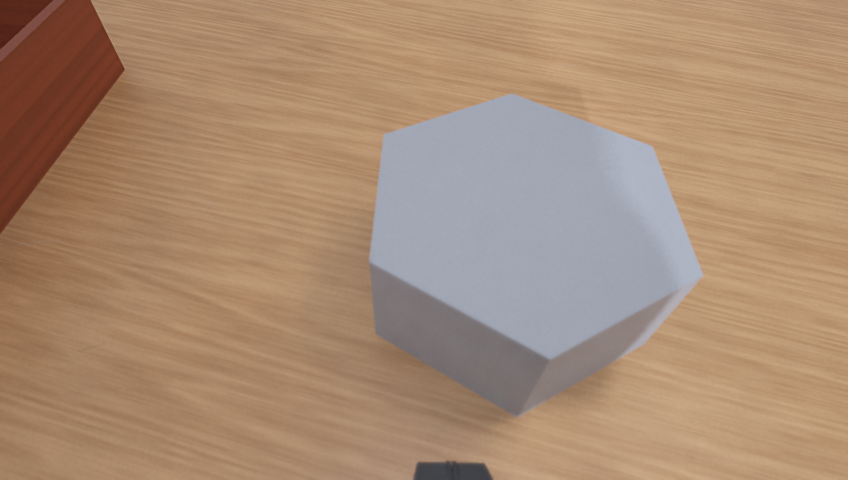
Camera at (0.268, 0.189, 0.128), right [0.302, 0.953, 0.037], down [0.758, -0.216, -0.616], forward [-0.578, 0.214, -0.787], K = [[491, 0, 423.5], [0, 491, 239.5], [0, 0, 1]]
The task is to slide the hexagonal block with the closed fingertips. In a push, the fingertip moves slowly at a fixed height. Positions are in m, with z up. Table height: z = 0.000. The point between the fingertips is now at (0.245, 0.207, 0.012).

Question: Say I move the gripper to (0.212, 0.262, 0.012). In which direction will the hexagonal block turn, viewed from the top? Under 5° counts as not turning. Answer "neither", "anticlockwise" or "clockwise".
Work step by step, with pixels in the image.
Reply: The push goes from (450, 470) to (595, 288).
In the image, it goes mostly up.
The center of mass is at (514, 240). Projected to the push's height, it's at (510, 252).
The push's line passes right of the center of mass.
Pushing up, right of the center of mass, turns it counterclockwise.
Answer: anticlockwise
